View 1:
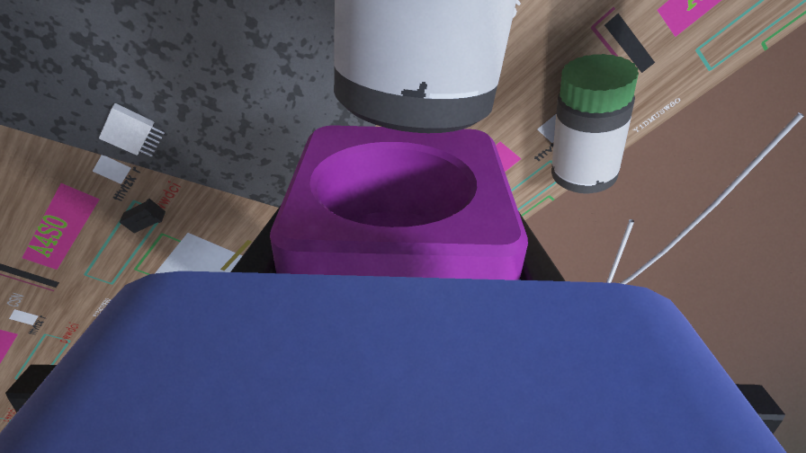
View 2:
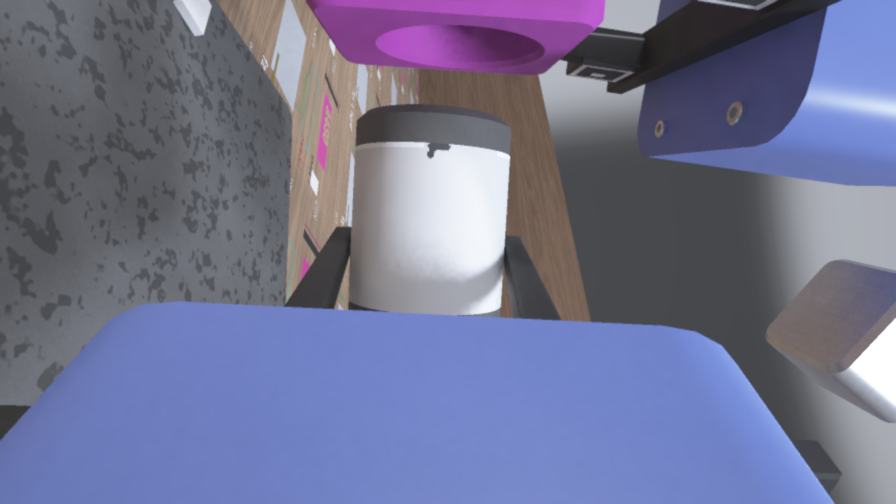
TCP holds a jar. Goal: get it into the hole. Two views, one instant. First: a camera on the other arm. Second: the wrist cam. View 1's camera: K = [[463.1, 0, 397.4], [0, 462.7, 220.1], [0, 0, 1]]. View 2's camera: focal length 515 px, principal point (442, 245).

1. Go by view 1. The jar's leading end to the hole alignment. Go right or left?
Left
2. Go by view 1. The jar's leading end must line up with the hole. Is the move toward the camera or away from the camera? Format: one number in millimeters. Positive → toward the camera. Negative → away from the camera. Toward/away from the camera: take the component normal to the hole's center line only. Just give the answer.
+5.2
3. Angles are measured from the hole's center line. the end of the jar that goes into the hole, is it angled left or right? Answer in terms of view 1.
left
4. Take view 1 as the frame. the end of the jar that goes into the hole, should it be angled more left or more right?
right
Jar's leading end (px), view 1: (412, 103)
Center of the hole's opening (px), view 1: (393, 178)
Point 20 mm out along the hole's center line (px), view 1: (395, 97)
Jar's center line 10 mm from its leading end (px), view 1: (417, 58)
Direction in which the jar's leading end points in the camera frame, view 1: [-0.09, 0.81, 0.58]
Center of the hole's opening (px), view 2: (459, 50)
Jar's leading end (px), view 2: (434, 119)
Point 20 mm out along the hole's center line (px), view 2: (455, 136)
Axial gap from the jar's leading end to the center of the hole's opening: 16.7 mm
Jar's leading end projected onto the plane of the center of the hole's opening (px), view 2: (438, 44)
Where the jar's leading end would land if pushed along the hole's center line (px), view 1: (410, 168)
